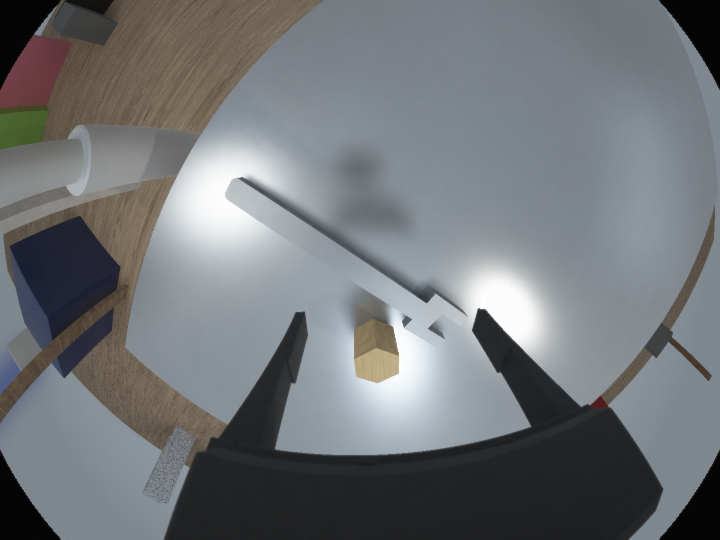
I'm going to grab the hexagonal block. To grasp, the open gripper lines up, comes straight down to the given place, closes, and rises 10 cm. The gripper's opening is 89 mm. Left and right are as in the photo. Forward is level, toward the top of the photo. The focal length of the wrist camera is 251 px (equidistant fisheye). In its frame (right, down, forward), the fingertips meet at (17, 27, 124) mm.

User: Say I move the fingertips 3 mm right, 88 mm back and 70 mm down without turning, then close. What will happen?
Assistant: It's held firmly, and lifts cleanly.

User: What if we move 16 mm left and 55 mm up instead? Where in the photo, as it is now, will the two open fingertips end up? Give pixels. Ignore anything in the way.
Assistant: (240, 408) and (490, 403)

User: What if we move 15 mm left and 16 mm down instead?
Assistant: (286, 306) and (440, 305)
